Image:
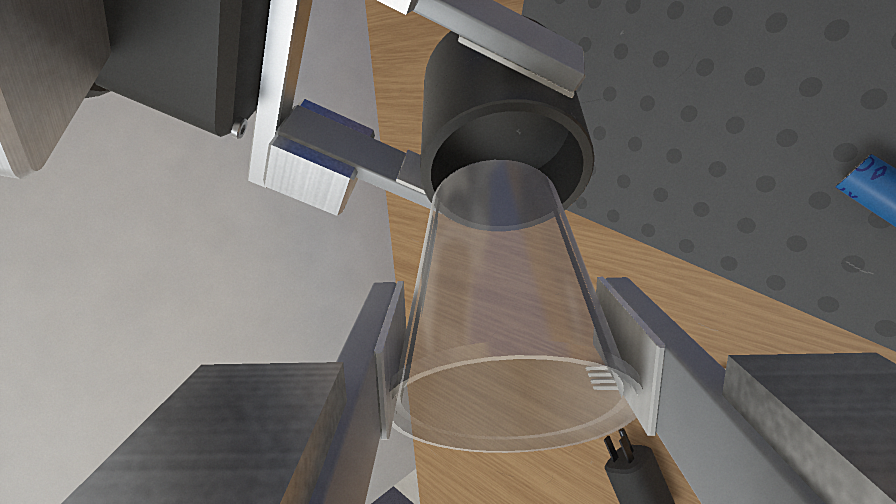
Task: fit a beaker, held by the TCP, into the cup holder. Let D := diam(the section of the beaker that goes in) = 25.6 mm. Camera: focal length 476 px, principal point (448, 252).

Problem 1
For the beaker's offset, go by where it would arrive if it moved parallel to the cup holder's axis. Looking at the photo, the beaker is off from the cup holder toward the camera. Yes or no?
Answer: Yes
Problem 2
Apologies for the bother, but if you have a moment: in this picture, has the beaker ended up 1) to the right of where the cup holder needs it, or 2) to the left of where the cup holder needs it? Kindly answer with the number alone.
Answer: 2
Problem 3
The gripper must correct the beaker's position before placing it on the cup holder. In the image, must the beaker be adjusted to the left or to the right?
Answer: To the right
